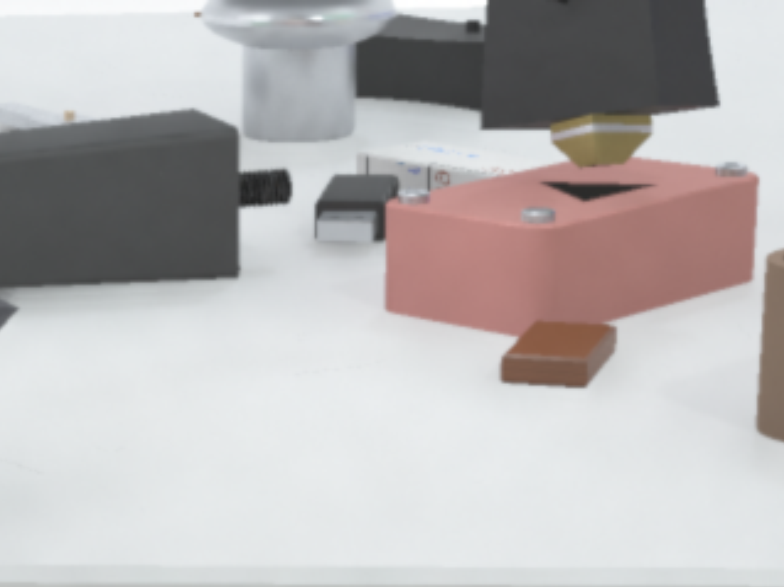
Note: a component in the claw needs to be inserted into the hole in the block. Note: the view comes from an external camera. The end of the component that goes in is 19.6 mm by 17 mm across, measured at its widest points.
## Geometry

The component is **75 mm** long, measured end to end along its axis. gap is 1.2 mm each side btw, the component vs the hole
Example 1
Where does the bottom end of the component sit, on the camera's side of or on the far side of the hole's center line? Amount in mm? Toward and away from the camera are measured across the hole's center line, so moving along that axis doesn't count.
Unclear from this view: probably between 10 mm to the camera's side and 1 mm to the far side. A closer look or another angle would help.
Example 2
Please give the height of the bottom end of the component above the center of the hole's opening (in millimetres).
5
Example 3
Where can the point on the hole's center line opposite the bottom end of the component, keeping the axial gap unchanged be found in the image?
(594, 163)
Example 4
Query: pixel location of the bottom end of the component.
(600, 165)
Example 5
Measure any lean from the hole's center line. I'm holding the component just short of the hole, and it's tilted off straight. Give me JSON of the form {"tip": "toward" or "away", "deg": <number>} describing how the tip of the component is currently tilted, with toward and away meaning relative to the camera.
{"tip": "toward", "deg": 13}
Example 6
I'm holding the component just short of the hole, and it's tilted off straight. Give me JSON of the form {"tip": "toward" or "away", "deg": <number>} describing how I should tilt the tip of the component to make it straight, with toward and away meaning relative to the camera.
{"tip": "away", "deg": 13}
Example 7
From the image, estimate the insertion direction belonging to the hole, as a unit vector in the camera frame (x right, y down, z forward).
[0.03, 0.94, 0.33]
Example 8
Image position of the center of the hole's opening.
(593, 189)
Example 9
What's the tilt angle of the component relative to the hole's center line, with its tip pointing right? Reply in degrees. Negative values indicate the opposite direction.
5
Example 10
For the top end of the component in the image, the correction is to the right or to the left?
right
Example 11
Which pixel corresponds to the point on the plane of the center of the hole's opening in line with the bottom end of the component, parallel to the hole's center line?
(599, 191)
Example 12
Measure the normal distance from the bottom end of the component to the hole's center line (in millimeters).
3
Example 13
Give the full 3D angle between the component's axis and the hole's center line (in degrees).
14
